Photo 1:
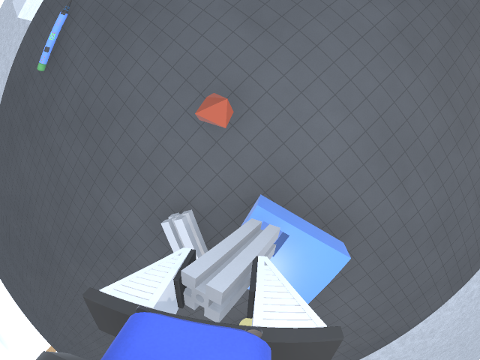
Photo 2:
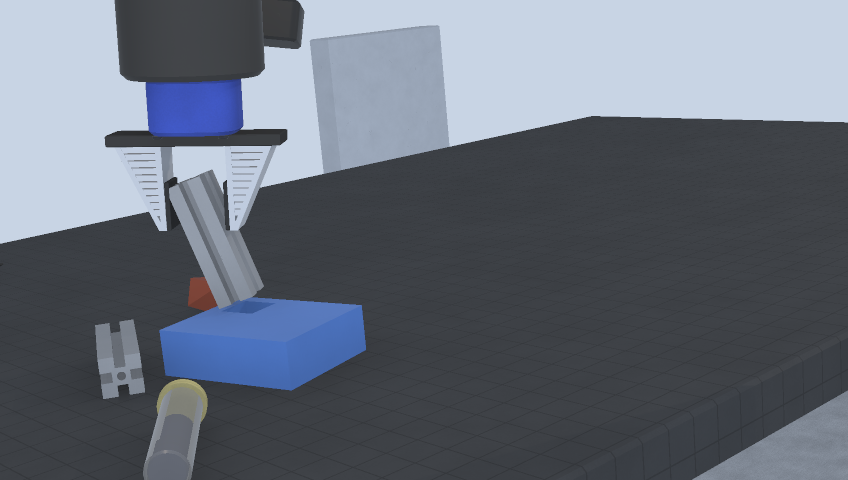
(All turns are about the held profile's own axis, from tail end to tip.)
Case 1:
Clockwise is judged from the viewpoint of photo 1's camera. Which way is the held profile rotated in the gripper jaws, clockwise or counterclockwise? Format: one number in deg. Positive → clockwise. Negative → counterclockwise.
6

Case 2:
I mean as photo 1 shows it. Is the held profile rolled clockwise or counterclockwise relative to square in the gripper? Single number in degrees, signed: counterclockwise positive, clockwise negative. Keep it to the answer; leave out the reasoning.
-6
